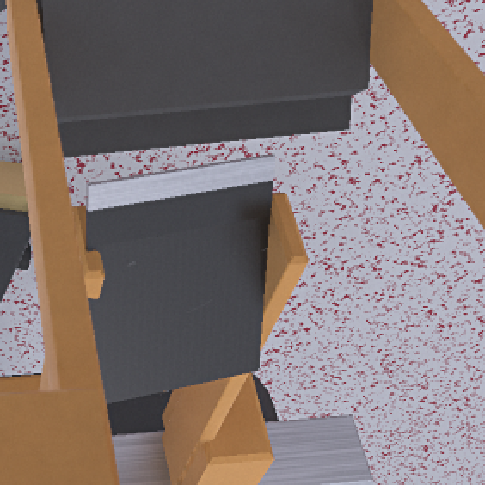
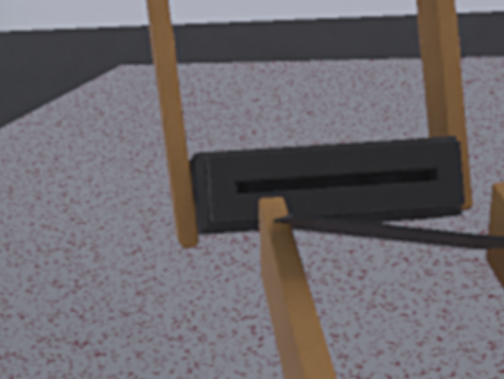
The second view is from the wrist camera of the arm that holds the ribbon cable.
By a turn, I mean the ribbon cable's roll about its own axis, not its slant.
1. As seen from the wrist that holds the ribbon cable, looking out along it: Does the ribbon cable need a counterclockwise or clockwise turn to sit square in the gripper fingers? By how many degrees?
Counterclockwise, 10.2°
